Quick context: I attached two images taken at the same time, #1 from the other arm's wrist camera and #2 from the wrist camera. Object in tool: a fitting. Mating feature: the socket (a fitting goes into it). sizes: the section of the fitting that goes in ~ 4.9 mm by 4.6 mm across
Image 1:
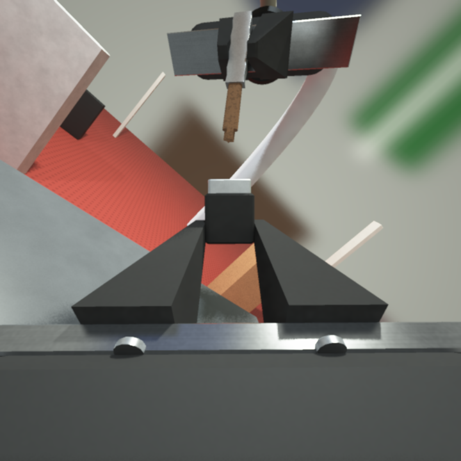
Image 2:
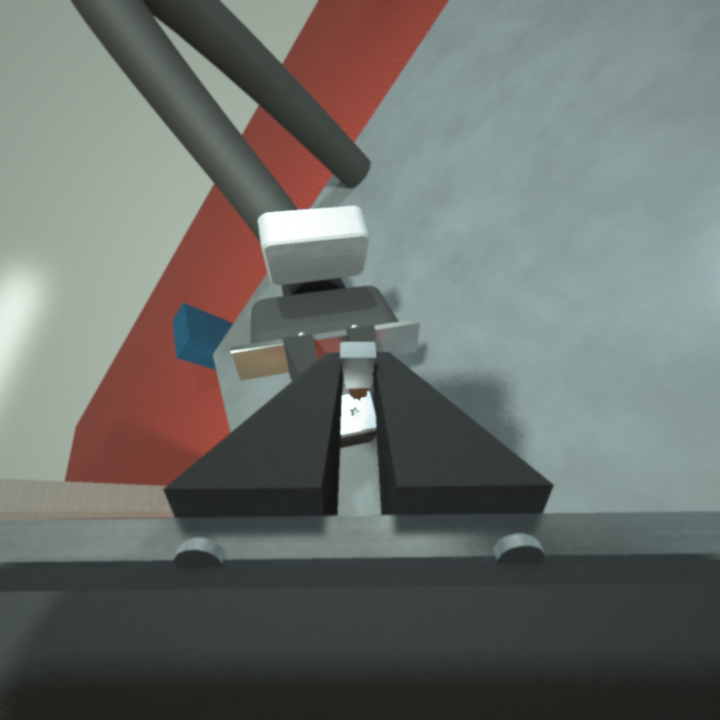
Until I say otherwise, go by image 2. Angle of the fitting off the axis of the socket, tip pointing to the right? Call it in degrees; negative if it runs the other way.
3
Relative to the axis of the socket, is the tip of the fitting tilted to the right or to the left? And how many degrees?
Right, 3 deg
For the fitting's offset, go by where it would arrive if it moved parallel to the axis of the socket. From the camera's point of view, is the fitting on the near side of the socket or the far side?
The far side.
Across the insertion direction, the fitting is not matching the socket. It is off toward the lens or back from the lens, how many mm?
Back from the lens, 1.3 mm.
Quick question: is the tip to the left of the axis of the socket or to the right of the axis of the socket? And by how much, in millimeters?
Left, 0.5 mm
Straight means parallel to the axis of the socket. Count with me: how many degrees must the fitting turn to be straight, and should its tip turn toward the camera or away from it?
9 degrees, toward the camera.
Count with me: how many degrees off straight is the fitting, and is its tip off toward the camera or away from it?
9 degrees, away from the camera.
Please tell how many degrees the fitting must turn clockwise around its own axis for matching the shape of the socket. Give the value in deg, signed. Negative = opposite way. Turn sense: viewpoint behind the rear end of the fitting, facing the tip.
-12
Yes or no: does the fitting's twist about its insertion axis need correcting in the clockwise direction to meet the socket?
No
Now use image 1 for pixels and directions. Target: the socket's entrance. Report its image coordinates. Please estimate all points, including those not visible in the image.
(229, 182)
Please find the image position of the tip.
(228, 140)
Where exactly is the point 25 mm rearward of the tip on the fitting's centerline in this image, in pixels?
(234, 88)
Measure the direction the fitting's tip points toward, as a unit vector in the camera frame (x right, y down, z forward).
[-0.11, 0.99, -0.07]
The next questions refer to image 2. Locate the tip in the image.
(358, 396)
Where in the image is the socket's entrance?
(354, 412)
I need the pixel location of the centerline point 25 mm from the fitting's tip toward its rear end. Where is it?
(358, 383)
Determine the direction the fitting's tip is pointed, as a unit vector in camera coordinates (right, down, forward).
[0.00, 0.28, 0.96]
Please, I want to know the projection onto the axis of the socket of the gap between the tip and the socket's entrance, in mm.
18.6 mm
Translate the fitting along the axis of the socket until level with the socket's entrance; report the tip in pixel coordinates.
(354, 409)
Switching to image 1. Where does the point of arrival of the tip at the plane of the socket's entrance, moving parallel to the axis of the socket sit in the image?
(229, 182)
